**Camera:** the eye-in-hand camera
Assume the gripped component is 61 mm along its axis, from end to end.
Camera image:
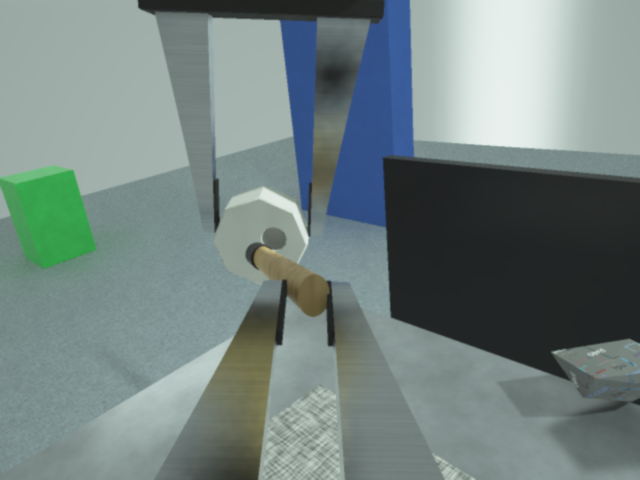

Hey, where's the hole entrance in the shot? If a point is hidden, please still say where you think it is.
(273, 239)

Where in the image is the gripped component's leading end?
(256, 253)

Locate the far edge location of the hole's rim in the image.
(270, 249)

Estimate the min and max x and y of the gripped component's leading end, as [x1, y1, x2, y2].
[245, 242, 267, 264]

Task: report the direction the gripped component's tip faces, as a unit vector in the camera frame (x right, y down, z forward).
[-0.35, -0.14, 0.93]

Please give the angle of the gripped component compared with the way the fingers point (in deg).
26°

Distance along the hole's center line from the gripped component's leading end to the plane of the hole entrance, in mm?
18.4 mm

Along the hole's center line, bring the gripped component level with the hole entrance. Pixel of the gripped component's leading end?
(263, 234)

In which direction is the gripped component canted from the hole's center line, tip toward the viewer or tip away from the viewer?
Away

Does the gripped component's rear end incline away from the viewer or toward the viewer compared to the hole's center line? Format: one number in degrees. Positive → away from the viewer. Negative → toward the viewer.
-21

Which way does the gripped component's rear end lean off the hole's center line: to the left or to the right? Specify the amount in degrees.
Right, 16°

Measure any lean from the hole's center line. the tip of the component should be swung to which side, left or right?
right

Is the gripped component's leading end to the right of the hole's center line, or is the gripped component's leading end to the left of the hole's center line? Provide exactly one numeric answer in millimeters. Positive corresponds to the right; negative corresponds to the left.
-4.5

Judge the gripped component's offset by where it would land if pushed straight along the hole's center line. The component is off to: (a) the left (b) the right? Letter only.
a
